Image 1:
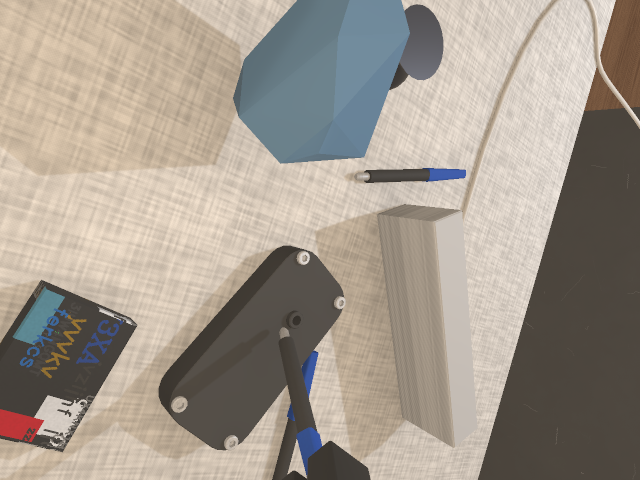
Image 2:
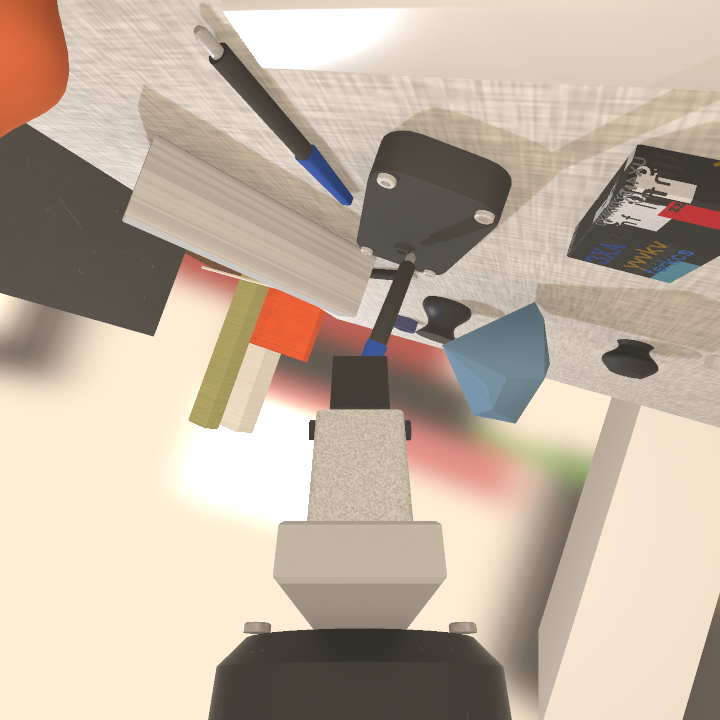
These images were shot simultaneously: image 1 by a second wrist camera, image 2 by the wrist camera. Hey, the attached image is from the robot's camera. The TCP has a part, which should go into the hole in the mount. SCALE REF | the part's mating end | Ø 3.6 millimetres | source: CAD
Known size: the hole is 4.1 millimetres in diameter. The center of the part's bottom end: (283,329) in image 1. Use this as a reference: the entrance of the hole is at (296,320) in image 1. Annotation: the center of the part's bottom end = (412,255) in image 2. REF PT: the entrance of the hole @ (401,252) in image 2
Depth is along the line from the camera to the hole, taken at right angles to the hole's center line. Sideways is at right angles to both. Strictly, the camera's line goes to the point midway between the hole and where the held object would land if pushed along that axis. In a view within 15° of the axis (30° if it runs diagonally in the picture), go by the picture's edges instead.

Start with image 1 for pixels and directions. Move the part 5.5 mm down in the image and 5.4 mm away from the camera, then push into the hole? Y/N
No. That move goes the wrong way. Swing the part's tail end 31.6° up in the image and 4.5° away from the camera, pivoting on its tip. Move the part 5.5 mm up in the image and 5.4 mm away from the camera. Then push it straight in.
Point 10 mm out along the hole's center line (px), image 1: (311,327)
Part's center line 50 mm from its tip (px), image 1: (309,442)
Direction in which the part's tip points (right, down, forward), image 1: [-0.23, -0.54, 0.81]
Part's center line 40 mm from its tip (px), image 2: (382,330)
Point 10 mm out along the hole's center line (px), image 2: (393,275)
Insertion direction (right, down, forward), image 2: [0.33, -0.94, 0.05]
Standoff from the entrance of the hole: 1.6 mm
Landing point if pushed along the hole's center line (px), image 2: (413,251)
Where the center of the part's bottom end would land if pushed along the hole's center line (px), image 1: (280,328)

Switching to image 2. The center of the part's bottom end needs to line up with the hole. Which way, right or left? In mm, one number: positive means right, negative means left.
-4.2

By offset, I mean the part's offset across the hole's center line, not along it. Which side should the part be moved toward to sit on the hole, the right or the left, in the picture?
left
